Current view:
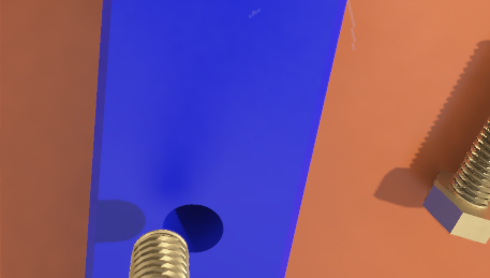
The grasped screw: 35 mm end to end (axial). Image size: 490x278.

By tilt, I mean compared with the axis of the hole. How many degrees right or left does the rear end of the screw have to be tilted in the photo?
4° left.
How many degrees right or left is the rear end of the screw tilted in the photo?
4° right.
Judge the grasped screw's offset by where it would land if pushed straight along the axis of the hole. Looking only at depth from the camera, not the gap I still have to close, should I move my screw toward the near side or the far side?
Toward the far side.
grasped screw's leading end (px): (160, 251)
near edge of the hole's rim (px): (196, 204)
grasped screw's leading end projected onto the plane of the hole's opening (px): (166, 216)
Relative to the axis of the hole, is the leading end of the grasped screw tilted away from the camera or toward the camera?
away
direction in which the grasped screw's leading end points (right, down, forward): [-0.11, -0.32, 0.94]
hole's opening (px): (193, 228)
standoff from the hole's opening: 7 mm
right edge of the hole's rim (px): (223, 231)
